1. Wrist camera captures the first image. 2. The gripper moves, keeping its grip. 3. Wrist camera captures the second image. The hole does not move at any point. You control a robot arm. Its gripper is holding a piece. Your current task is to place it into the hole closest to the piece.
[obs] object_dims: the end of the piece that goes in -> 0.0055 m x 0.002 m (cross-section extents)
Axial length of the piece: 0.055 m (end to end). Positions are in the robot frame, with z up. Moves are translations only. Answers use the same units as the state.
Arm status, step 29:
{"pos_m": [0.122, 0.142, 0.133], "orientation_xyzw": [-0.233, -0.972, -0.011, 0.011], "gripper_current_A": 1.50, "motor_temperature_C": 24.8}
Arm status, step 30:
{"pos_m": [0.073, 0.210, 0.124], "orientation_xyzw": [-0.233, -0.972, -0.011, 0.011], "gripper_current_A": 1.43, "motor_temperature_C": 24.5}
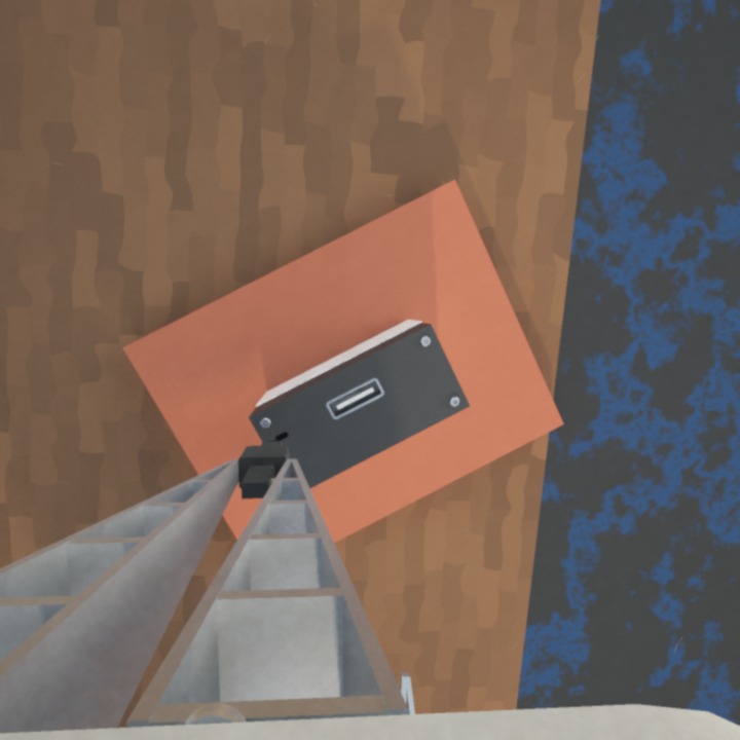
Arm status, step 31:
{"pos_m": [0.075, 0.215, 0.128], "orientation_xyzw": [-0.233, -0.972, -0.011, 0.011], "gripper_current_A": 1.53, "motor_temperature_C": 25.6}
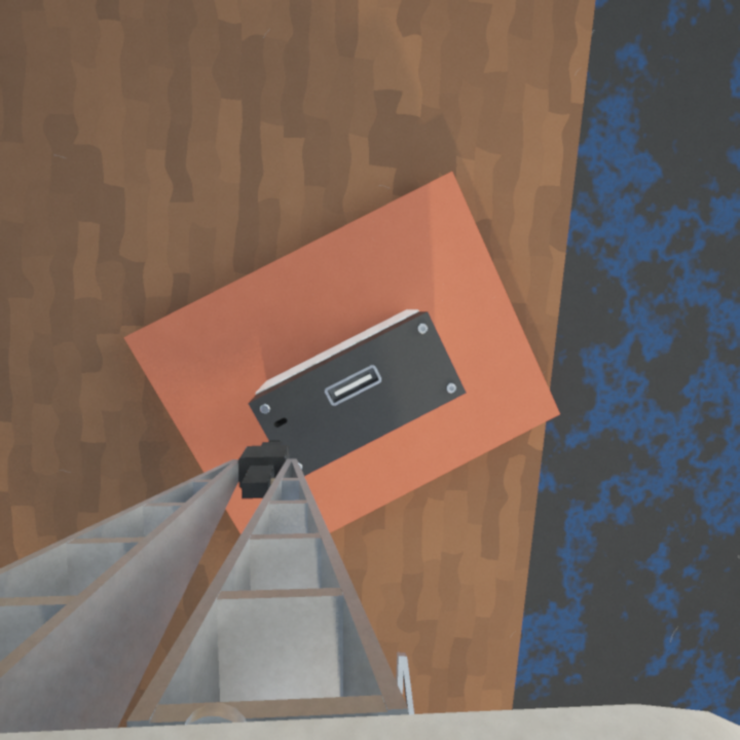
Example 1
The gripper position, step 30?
[0.073, 0.210, 0.124]
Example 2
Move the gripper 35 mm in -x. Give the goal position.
[0.040, 0.215, 0.128]
